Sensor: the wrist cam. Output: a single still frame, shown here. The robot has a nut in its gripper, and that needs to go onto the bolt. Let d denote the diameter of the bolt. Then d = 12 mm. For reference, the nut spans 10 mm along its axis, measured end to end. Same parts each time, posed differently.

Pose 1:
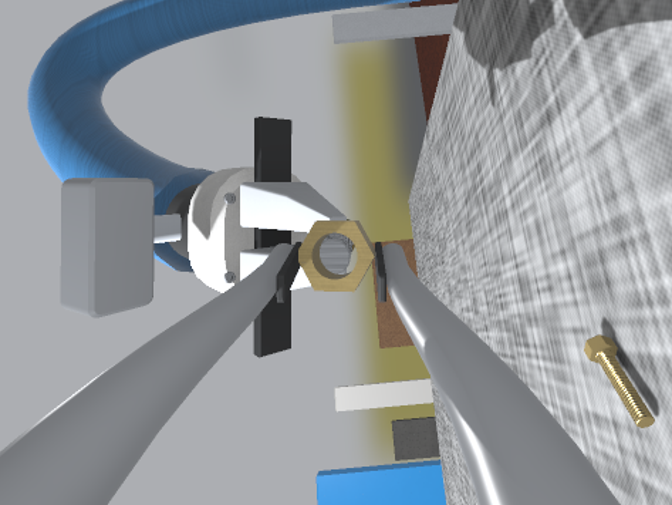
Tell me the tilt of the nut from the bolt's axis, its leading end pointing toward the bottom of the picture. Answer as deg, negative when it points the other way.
4
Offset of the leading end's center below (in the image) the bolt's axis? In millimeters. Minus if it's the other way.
-3.3
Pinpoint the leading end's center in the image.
(340, 252)
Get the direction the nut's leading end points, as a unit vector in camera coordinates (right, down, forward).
[0.11, 0.08, 0.99]

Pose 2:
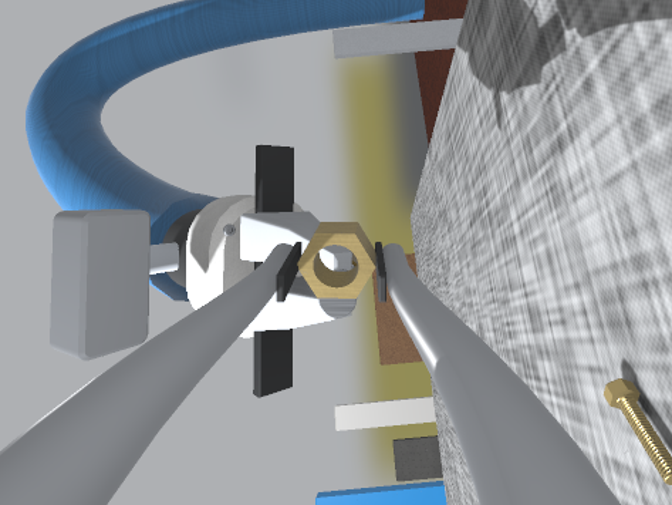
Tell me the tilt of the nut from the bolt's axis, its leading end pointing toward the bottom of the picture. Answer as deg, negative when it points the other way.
-15
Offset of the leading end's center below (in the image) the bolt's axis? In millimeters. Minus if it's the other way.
-14.7
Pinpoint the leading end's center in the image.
(340, 252)
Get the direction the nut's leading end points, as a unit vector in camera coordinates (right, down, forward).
[0.07, -0.22, 0.97]

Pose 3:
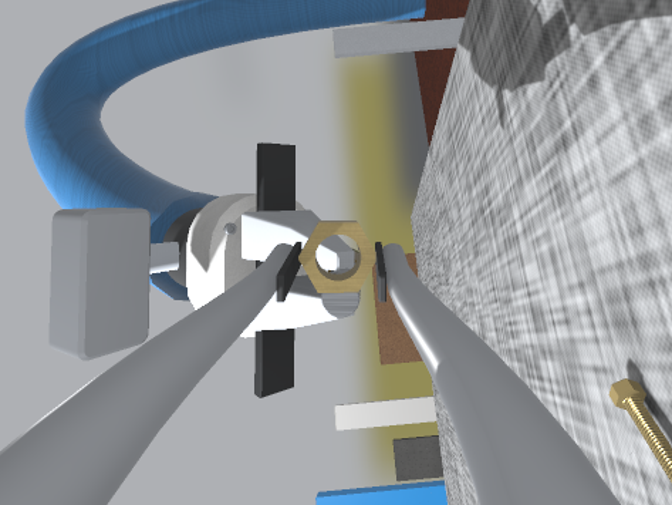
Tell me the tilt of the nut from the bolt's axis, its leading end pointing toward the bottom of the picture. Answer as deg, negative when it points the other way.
0
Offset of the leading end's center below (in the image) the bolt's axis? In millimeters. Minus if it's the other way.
-13.9
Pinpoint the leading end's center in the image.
(337, 252)
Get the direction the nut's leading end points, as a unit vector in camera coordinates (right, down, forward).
[-0.09, 0.04, 1.00]

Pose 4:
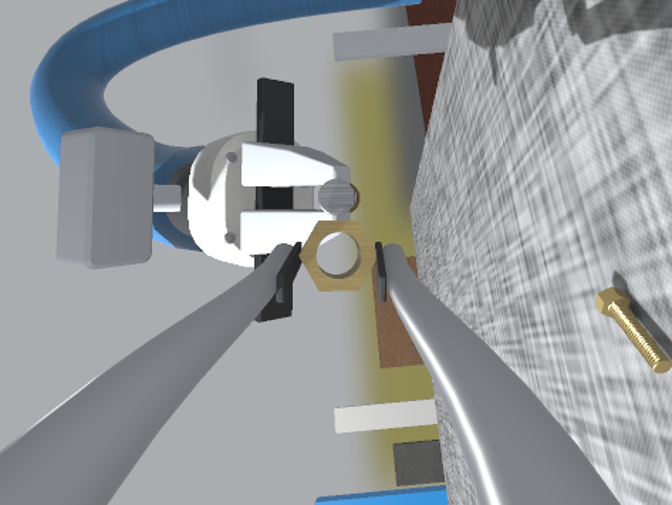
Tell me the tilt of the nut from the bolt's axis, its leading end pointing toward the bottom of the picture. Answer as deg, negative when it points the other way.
2
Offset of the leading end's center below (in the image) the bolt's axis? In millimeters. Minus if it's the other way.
16.7
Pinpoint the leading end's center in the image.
(336, 252)
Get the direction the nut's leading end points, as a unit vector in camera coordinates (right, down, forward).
[-0.14, 0.10, 0.98]

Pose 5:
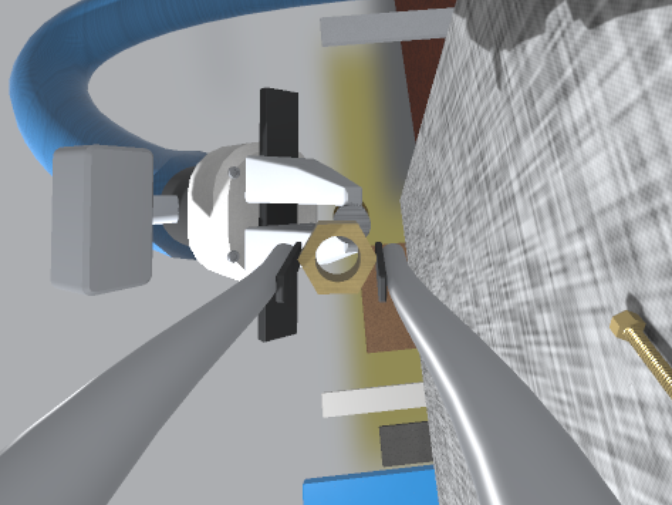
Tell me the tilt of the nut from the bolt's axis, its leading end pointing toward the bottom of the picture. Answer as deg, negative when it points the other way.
-1
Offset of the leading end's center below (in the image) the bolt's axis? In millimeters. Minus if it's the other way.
8.2
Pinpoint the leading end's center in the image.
(337, 252)
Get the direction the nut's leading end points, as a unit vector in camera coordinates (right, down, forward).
[-0.09, 0.00, 1.00]

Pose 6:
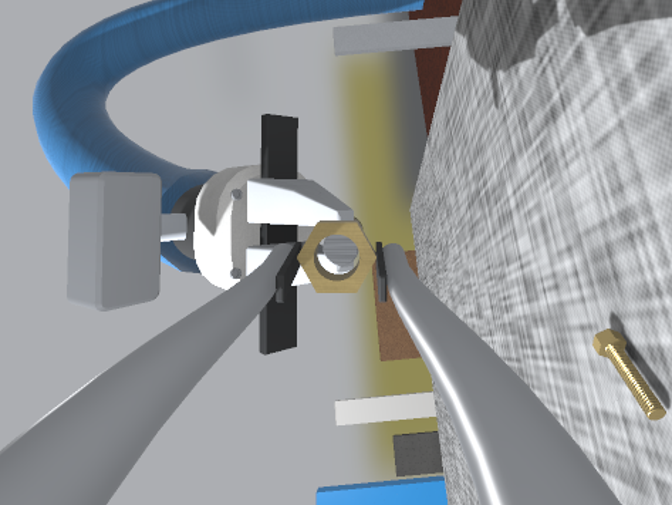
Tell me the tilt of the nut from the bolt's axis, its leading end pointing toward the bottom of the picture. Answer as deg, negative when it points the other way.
0
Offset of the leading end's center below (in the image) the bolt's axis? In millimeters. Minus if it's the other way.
0.0
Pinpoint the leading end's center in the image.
(338, 252)
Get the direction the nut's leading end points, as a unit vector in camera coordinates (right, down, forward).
[0.00, 0.04, 1.00]

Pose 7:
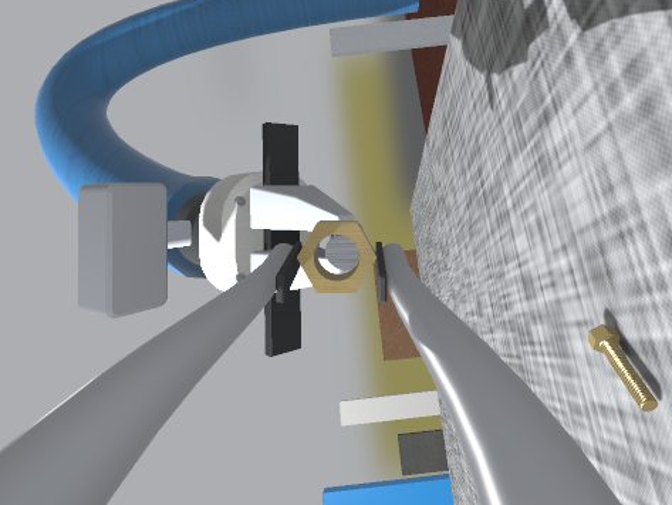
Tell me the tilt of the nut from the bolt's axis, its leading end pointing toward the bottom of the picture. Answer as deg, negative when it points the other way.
0
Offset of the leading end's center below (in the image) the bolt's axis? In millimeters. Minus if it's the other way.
-2.2
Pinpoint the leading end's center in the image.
(338, 252)
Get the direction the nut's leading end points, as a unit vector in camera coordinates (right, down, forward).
[0.00, 0.04, 1.00]

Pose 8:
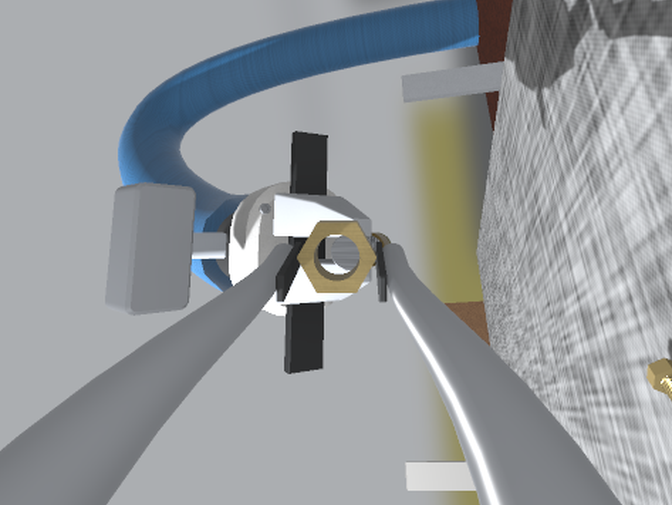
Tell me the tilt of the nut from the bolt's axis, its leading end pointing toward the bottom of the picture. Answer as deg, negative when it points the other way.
-6
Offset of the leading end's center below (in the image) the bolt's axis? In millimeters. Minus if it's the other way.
0.1
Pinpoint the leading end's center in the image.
(338, 252)
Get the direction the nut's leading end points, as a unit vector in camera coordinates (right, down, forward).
[0.00, 0.04, 1.00]
